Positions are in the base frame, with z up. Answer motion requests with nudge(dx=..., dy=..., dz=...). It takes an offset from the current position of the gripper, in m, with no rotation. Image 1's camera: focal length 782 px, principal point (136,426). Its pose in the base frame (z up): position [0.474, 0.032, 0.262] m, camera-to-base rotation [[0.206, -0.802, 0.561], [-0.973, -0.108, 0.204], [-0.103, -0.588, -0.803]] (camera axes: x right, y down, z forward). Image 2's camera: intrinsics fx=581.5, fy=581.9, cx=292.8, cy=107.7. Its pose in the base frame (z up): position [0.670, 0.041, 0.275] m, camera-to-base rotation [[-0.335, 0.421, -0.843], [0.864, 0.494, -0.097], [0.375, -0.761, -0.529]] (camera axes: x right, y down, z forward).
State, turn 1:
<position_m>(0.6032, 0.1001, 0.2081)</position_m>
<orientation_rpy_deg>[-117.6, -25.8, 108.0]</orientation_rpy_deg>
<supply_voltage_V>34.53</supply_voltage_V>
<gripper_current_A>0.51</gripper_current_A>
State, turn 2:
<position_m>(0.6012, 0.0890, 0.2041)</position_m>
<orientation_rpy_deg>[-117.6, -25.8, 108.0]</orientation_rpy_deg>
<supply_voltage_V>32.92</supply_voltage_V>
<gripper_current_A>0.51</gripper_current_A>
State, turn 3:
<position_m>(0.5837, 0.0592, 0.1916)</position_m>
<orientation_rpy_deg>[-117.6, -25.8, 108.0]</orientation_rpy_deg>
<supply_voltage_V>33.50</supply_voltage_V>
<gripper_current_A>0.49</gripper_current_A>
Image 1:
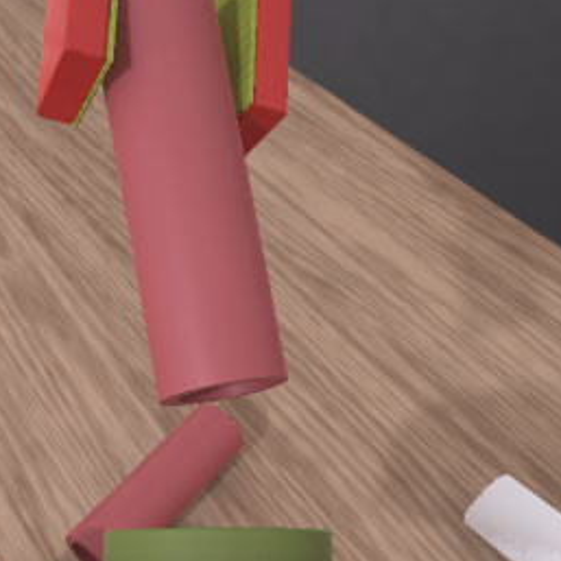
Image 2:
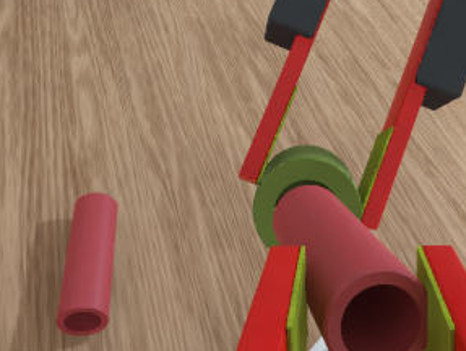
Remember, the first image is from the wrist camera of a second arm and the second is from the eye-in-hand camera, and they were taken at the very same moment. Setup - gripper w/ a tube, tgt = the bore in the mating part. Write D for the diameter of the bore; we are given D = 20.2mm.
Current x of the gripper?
0.5837
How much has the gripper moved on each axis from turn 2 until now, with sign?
(-0.0175, -0.0298, -0.0125)
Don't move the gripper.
nudge(dx=0.0000, dy=0.0000, dz=0.0000)
